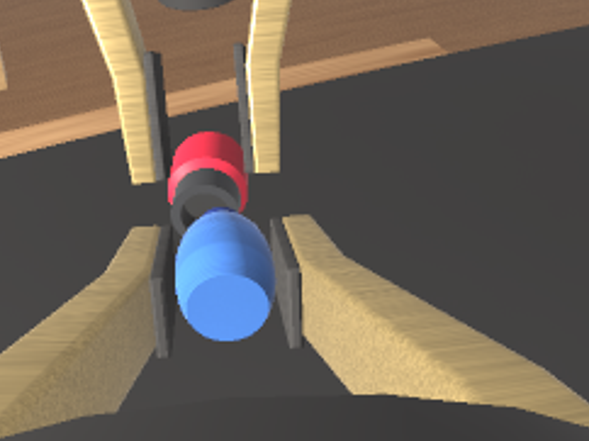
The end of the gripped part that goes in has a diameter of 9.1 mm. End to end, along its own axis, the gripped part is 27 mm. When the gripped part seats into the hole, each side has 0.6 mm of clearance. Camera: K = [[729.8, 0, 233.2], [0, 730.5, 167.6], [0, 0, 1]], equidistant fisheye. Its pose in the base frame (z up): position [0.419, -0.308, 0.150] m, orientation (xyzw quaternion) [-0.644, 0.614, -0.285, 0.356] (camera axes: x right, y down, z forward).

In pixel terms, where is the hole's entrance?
[205, 215]

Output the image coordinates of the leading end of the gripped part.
[221, 225]

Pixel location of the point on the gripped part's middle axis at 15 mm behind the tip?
[224, 267]

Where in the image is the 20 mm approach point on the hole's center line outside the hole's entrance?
[199, 272]

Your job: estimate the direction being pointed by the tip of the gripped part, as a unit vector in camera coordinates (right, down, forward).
[-0.05, -0.43, 0.90]

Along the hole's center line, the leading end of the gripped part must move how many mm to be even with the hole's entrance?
6.3 mm

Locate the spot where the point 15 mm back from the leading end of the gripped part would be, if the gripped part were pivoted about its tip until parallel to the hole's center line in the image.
[218, 270]

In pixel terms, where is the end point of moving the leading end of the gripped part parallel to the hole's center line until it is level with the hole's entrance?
[222, 209]

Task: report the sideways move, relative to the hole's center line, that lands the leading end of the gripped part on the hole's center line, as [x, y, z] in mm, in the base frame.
[-0.4, 3.7, -1.2]

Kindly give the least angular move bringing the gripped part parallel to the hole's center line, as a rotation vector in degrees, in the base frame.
[0, -2, -4]

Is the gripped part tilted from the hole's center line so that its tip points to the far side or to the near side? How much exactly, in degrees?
2 degrees to the far side

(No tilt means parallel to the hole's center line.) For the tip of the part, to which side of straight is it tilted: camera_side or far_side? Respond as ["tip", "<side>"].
["tip", "far_side"]

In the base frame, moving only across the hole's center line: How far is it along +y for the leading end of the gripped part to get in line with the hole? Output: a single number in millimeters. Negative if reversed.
+3.7

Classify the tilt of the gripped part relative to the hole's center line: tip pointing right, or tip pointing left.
left

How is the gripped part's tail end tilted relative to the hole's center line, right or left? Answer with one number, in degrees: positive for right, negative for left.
+4

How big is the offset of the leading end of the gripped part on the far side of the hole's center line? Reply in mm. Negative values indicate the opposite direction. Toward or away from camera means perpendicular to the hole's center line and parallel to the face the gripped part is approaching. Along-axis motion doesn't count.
-1.8

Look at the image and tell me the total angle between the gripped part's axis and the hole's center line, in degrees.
5
